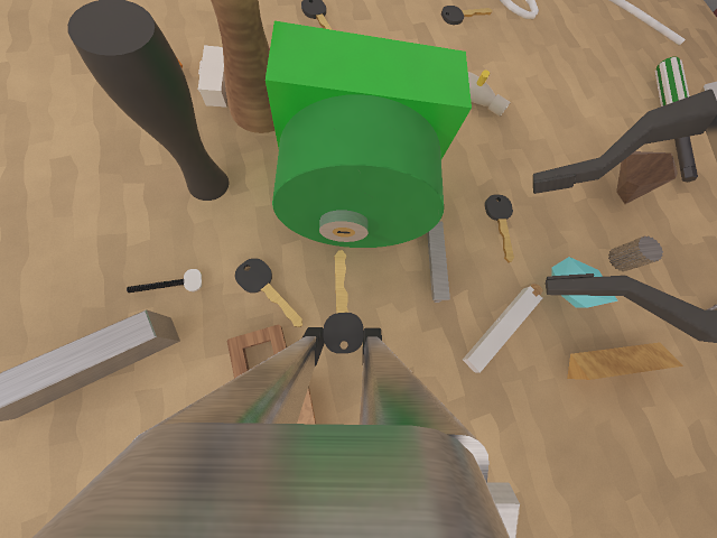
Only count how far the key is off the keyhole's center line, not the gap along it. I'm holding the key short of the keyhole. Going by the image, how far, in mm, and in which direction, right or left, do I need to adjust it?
1 mm, right
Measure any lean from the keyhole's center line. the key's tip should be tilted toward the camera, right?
no
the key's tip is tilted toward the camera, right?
yes
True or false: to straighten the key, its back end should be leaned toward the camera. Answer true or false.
true
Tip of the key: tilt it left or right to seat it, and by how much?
Right by 5°
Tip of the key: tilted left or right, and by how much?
Left by 5°
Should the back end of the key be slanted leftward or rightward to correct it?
It should be slanted leftward.
